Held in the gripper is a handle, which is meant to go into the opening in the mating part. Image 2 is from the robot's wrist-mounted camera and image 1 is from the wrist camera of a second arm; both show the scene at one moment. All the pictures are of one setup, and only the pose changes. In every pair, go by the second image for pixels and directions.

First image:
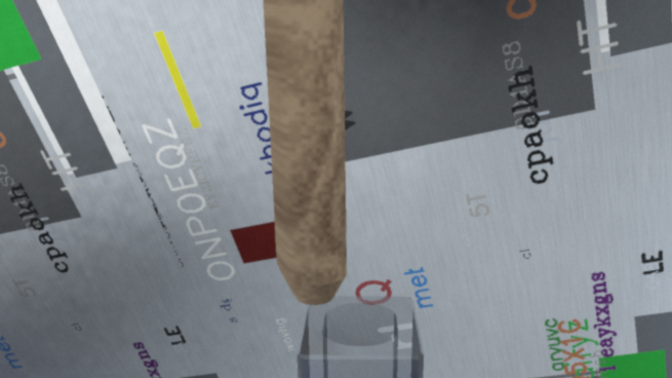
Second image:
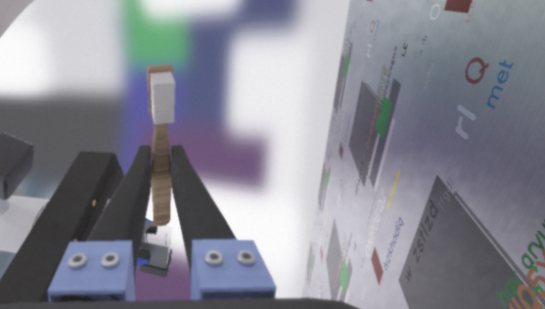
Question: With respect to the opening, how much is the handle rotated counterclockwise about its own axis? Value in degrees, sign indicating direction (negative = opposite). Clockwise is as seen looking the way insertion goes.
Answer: 21.9

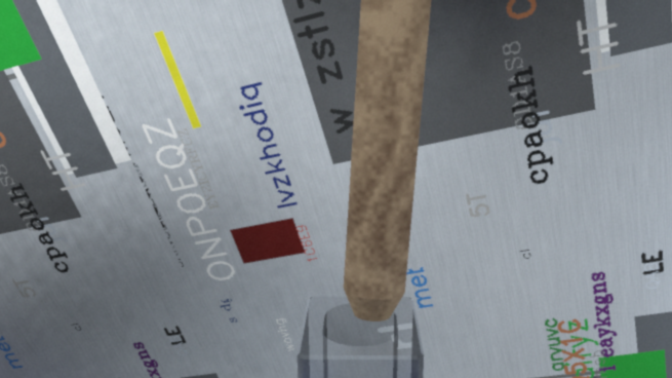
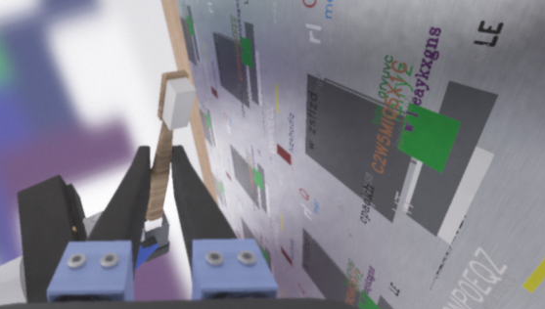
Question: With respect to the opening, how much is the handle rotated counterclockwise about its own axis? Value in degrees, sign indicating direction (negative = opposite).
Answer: -2.4

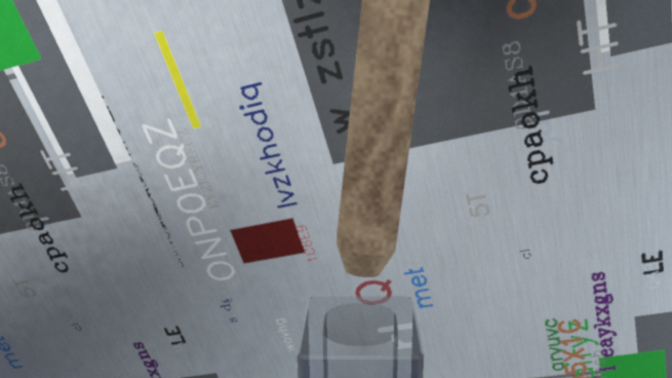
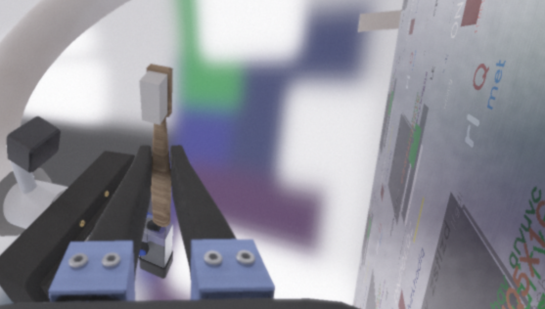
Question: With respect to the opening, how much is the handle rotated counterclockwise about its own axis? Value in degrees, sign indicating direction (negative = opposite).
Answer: 1.6

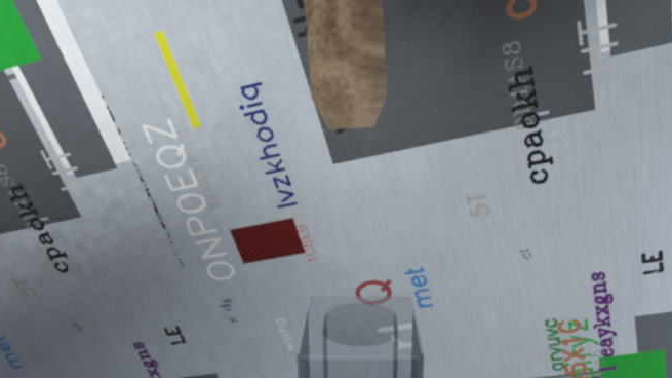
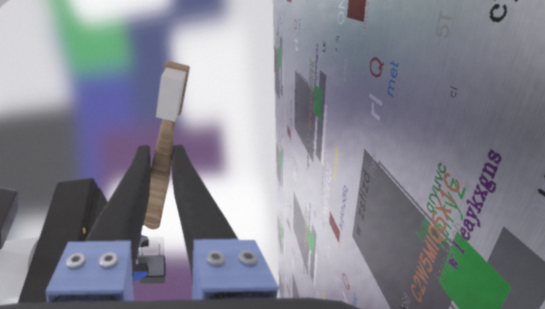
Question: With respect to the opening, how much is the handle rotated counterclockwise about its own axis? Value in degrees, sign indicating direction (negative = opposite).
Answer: -15.9
